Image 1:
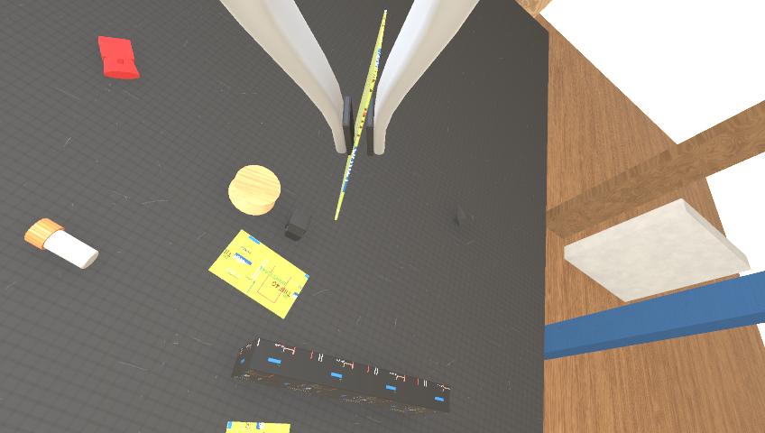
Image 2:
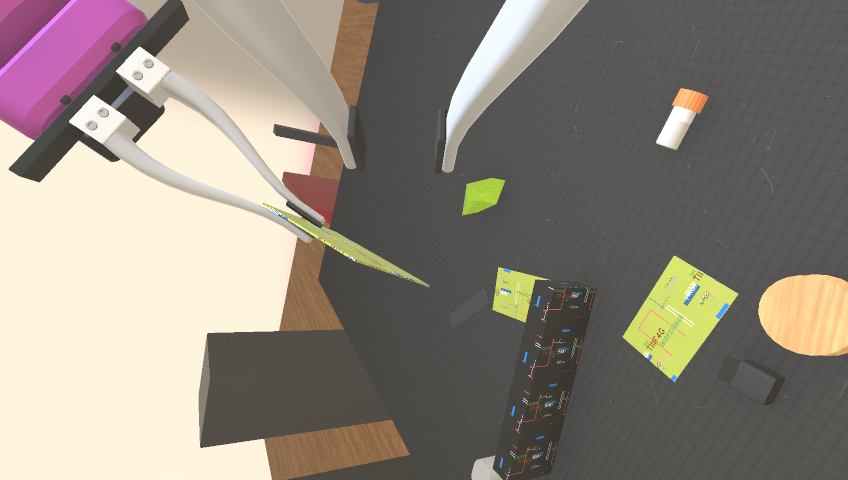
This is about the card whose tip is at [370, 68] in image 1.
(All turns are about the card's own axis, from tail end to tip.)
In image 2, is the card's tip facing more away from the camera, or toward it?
Toward

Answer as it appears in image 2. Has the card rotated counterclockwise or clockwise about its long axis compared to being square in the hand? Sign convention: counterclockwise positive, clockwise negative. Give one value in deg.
14

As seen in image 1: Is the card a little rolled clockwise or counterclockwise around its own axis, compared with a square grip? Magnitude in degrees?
Clockwise, 14°

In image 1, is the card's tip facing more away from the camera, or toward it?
Away
